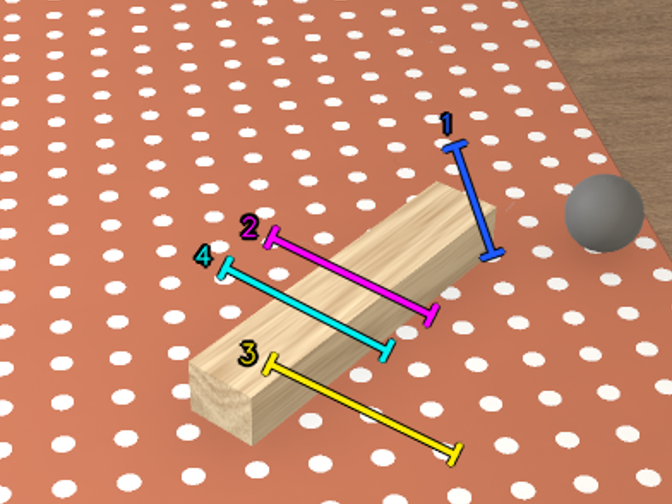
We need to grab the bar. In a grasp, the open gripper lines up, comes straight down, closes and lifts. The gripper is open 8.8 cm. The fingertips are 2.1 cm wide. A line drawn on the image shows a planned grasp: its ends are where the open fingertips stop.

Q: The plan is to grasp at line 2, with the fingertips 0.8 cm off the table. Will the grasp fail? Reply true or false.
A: false
